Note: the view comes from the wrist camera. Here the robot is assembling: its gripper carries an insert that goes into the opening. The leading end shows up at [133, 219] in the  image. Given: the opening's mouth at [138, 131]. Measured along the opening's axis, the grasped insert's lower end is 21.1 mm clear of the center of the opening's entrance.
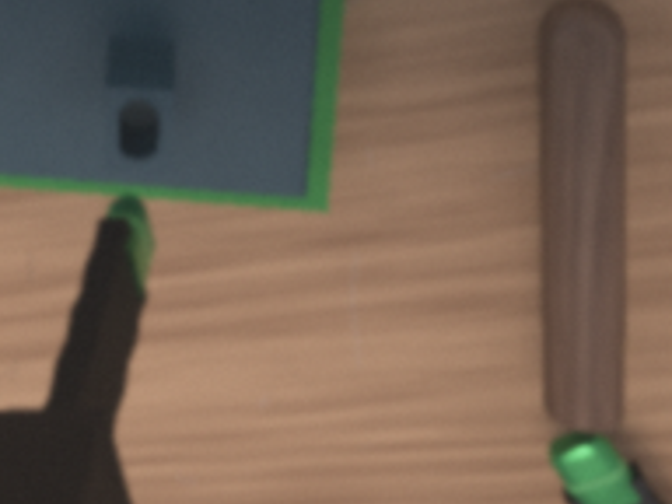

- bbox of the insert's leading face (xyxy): [114, 194, 152, 244]
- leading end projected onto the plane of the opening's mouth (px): [139, 117]
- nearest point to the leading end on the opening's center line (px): [132, 234]
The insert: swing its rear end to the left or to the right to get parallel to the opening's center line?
right
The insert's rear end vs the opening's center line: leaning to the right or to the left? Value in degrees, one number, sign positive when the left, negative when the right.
7
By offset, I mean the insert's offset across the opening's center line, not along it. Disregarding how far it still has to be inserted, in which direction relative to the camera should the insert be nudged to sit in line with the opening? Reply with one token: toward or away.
away
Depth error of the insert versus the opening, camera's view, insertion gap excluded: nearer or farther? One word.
nearer
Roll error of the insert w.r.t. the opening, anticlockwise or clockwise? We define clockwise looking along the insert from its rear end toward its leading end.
anticlockwise
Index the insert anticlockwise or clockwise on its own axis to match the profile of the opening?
clockwise
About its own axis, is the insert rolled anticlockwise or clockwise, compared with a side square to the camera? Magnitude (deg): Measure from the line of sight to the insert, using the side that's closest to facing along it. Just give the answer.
anticlockwise, 25°
